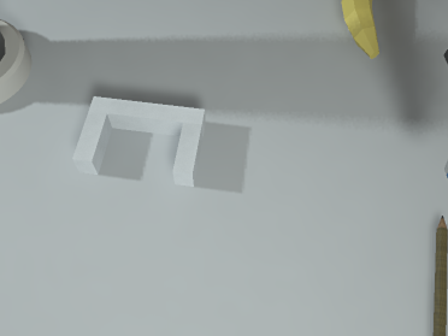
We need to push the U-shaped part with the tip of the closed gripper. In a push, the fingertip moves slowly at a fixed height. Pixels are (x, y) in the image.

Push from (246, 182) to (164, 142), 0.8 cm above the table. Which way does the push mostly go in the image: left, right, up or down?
left

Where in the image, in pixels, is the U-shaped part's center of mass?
(144, 132)

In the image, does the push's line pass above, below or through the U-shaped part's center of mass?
Through it

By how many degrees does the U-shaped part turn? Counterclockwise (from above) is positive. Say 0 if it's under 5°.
0
